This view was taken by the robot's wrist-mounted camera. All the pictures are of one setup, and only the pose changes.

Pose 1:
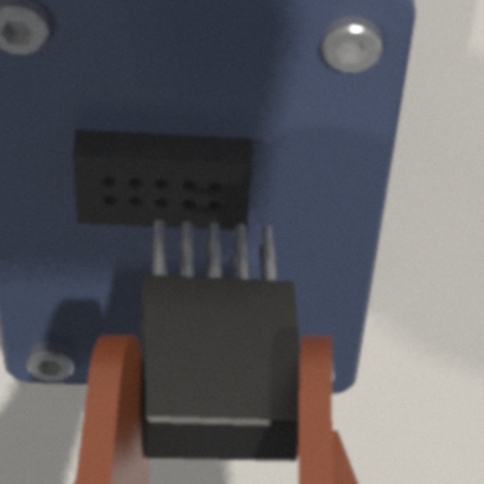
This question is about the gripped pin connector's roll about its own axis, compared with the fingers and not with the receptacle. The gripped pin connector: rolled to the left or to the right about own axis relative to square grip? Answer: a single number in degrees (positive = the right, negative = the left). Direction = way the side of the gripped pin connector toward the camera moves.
10
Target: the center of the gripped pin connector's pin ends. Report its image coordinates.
(212, 235)

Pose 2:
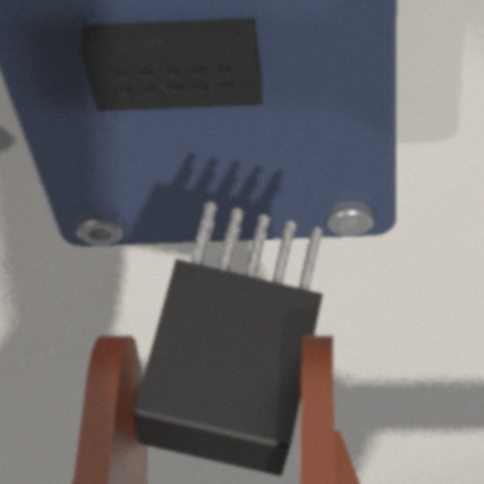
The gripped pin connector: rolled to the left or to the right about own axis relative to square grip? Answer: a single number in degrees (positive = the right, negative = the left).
9
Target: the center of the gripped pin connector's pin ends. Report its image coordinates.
(262, 226)

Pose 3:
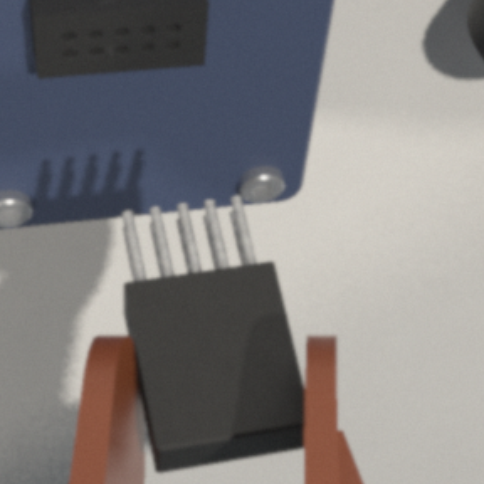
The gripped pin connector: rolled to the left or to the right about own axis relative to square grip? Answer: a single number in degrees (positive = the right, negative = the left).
7
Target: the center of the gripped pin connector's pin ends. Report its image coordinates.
(181, 213)

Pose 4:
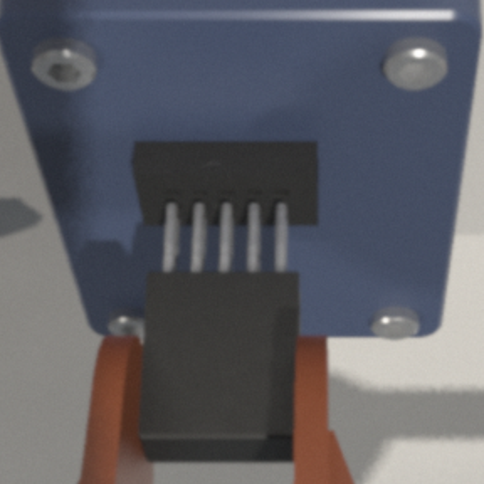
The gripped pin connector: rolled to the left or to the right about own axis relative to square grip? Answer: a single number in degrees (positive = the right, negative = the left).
0
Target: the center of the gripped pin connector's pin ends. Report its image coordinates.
(227, 213)

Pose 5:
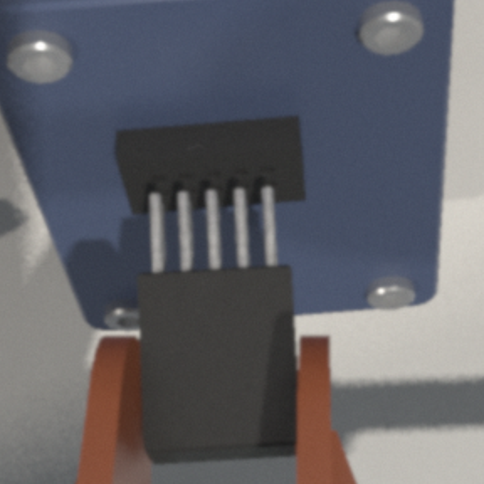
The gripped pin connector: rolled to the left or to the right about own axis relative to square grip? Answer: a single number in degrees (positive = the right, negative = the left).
1
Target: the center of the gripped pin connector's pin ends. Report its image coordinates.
(212, 197)

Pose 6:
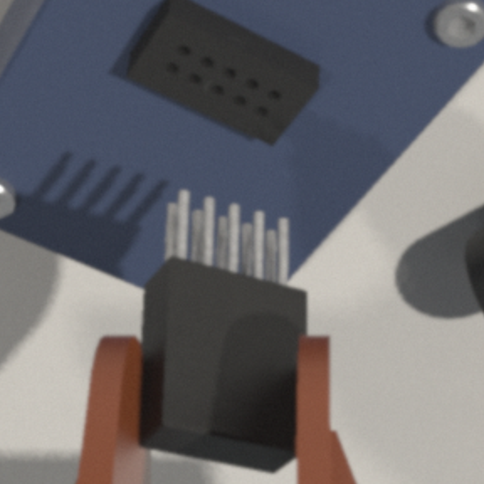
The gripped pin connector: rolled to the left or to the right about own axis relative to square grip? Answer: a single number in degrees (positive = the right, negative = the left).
29
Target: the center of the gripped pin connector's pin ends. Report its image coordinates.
(228, 213)

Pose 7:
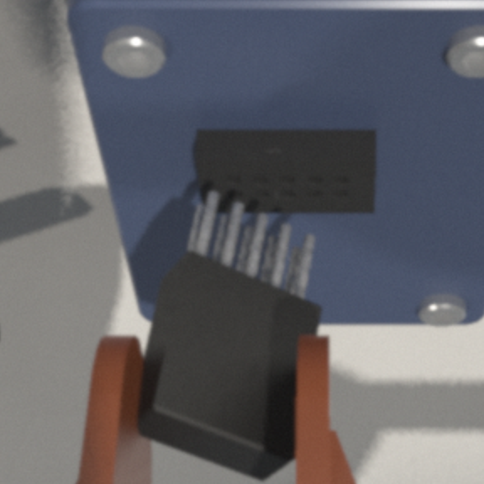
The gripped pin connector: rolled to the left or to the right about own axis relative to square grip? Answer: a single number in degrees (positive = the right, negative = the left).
29
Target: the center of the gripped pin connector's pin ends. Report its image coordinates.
(256, 222)

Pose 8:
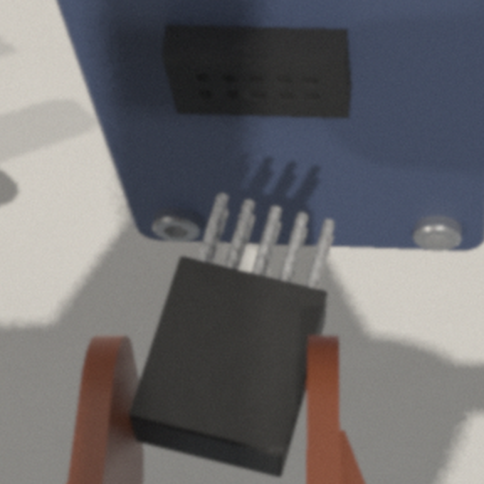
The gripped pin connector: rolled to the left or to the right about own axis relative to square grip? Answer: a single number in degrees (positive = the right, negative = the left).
2
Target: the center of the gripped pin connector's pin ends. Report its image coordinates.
(276, 215)
